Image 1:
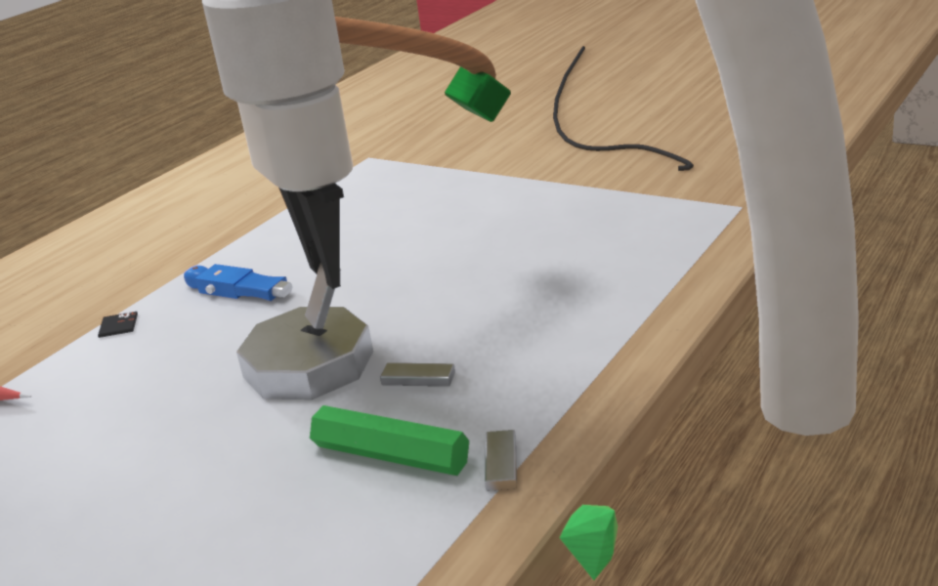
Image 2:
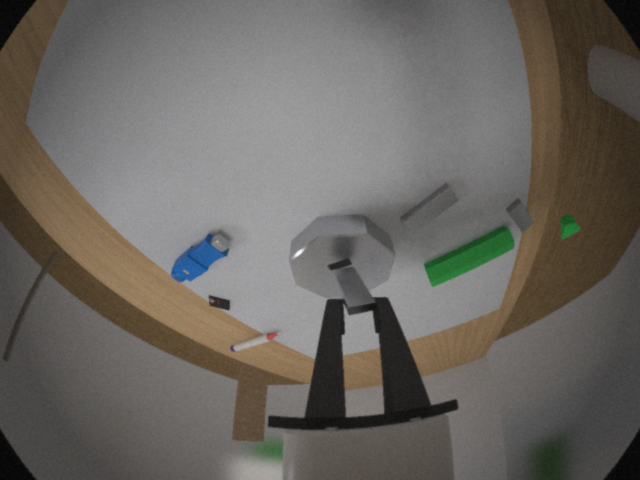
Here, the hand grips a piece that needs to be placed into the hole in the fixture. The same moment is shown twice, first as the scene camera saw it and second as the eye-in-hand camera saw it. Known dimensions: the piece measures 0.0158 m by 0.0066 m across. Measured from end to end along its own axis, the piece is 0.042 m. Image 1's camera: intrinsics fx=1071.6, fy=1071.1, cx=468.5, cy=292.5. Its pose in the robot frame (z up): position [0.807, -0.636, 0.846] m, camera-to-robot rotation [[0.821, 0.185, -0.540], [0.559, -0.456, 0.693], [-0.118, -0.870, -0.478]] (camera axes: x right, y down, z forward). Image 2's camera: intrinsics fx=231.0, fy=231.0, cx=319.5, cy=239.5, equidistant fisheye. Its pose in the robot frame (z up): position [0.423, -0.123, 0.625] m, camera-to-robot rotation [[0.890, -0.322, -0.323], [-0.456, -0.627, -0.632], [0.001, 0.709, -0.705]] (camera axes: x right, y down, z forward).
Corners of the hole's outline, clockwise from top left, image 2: (326, 265), (348, 258), (352, 264), (331, 271)

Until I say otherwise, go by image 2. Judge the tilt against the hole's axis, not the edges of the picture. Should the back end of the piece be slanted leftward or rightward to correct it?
It should be slanted leftward.

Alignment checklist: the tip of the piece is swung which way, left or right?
left
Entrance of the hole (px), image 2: (339, 264)

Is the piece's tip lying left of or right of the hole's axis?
Right
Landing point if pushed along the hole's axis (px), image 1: (315, 331)
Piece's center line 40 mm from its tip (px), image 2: (361, 307)
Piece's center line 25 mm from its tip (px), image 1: (324, 286)
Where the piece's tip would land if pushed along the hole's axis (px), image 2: (342, 264)
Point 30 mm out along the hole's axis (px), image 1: (304, 287)

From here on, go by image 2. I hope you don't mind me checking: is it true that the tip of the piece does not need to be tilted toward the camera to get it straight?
No
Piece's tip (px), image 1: (313, 322)

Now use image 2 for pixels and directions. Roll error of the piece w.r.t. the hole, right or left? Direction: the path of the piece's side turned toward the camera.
Right

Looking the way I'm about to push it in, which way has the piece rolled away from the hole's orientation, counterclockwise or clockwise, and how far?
Clockwise, 24.5°.
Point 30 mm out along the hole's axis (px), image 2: (342, 301)
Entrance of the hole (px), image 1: (313, 330)

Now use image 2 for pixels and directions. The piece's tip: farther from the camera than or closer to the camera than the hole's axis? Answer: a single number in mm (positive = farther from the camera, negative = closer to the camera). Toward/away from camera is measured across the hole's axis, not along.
0
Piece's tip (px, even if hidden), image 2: (343, 272)
